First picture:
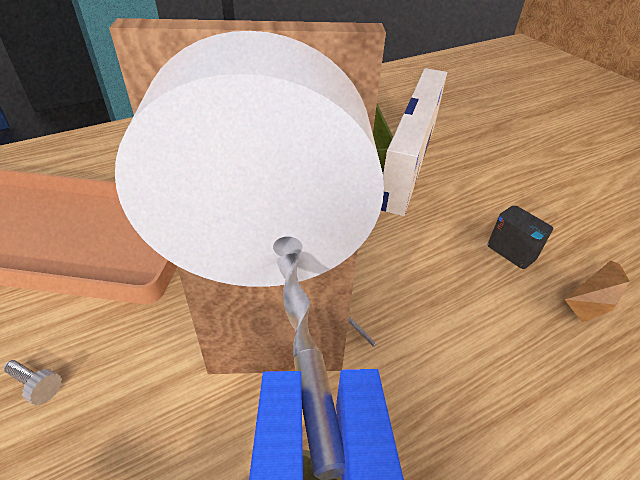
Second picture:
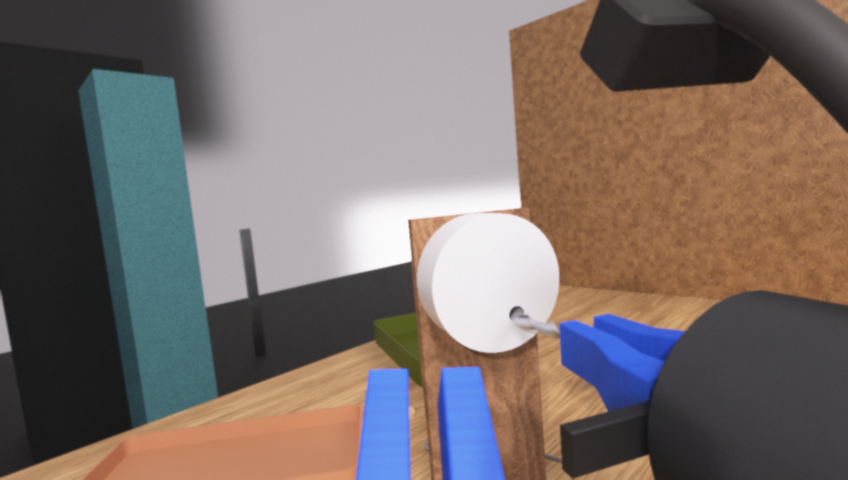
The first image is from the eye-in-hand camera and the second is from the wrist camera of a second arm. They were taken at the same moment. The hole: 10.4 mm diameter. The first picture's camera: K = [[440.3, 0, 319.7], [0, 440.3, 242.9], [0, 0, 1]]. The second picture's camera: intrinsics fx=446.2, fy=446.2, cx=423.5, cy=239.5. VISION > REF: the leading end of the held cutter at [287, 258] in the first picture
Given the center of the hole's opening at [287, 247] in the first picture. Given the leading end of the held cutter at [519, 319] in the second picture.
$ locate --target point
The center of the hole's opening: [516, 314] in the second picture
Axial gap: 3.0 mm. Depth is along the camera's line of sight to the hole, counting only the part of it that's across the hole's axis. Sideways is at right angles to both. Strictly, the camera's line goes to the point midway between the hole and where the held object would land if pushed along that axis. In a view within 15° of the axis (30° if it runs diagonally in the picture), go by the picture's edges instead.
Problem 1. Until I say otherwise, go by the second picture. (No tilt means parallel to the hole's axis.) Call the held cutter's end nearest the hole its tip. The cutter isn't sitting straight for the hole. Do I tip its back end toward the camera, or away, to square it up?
Toward
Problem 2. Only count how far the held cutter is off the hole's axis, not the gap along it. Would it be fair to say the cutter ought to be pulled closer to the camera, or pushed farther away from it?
pulled
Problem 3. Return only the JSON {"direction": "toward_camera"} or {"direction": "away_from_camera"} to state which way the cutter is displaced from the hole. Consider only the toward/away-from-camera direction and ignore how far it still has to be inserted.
{"direction": "away_from_camera"}
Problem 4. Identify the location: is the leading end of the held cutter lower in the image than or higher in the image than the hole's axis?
lower
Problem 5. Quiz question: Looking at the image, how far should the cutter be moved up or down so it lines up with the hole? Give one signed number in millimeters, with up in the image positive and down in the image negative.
+2.0 mm
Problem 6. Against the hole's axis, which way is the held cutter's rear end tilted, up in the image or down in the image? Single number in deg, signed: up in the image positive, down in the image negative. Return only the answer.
+5
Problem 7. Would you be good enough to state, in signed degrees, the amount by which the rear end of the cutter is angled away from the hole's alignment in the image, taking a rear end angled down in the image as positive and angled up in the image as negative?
-5°
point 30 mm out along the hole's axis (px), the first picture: [287, 317]
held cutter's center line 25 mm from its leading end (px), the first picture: [299, 315]
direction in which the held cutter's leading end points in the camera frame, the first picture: [-0.20, -0.68, 0.70]
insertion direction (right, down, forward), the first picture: [-0.05, -0.70, 0.72]
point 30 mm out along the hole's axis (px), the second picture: [544, 326]
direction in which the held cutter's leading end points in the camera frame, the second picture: [-0.44, -0.04, 0.90]
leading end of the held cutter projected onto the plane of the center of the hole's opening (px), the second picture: [516, 318]
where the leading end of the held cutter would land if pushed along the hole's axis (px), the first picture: [287, 251]
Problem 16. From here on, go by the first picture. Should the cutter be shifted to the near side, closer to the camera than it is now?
Yes
